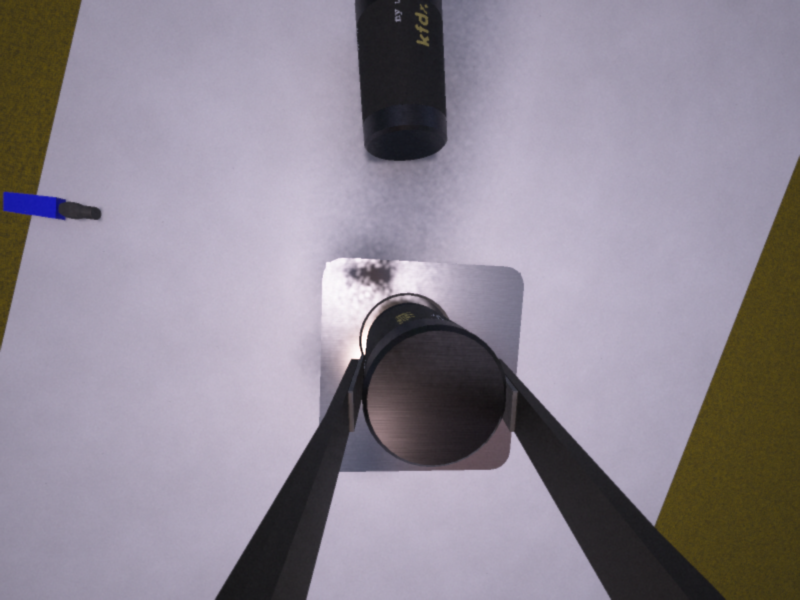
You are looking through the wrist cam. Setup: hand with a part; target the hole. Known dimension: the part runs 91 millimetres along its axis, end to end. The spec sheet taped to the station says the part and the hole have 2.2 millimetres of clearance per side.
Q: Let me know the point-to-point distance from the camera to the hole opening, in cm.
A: 21.2 cm

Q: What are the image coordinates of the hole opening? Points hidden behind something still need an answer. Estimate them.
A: [407, 340]

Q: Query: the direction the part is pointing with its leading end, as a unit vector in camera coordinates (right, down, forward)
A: [-0.09, -0.10, 0.99]

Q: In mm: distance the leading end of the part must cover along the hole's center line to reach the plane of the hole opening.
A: Can't tell exactly when looking along the axis: probably 1 to 23 mm. A look from the side would settle it.

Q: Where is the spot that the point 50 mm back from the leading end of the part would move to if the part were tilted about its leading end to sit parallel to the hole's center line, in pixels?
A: [420, 367]

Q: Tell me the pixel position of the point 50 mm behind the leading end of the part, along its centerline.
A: [420, 367]

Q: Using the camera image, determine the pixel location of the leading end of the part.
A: [408, 344]

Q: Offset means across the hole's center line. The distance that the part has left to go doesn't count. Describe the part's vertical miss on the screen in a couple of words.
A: Too far down

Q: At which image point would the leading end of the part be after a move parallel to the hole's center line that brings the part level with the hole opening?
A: [407, 343]
